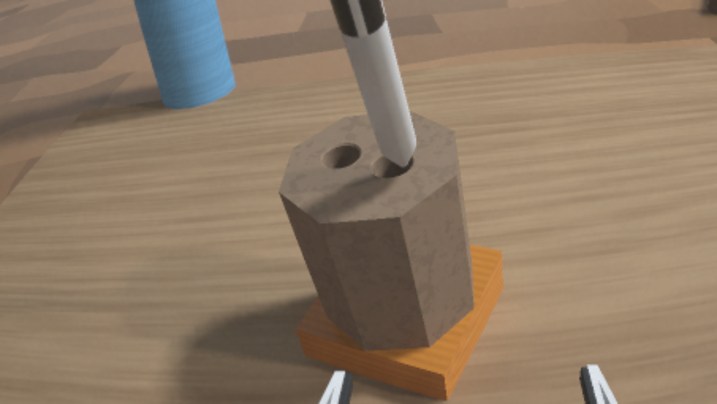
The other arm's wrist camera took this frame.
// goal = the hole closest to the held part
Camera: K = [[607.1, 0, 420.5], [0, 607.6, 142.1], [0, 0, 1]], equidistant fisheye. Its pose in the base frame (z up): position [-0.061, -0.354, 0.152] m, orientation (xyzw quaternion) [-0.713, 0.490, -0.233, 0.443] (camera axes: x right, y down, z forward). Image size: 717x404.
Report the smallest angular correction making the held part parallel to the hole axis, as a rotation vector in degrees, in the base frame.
[-7, 17, -1]

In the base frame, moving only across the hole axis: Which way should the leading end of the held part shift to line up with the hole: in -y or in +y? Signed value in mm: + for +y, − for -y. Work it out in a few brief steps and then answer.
Move right ≈ -3.0 mm, along [0.54, -0.84, 0.05]
Move away from the camera ≈ 3.5 mm, along [0.84, 0.54, 0.08]
y: -3.0 × -0.84 + 3.5 × 0.54 = 4.4 mm
So: +4.4

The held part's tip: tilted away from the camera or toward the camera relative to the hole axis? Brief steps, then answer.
If it were straight, the held part would be seen about 53° from end-on
It's seen about 36° from end-on
Its back end leans 53 - 36 = 17° toward the camera, so its tip points away from the camera
So: Away

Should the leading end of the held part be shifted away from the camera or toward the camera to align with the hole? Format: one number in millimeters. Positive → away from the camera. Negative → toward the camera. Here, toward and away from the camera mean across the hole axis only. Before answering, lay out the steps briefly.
Tip at (403, 163), hole at (391, 163)
Gap along the axis ≈ 1.9 mm
Pushed straight in, it lands at (404, 169)
Its miss has a component of 8.0 px toward the camera
Scale that way ≈ 2.3 px/mm
Offset = 8.0 / 2.3 = 3.5 mm
So: +3.5

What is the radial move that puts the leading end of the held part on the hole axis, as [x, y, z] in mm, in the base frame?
[1.3, 4.4, 0.1]

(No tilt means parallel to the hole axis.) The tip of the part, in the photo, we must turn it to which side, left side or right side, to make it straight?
left

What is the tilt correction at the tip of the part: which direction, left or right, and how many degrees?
Left, 3°

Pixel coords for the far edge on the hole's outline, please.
(389, 152)

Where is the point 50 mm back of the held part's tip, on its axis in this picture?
(361, 18)

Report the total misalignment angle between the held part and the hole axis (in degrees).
18°
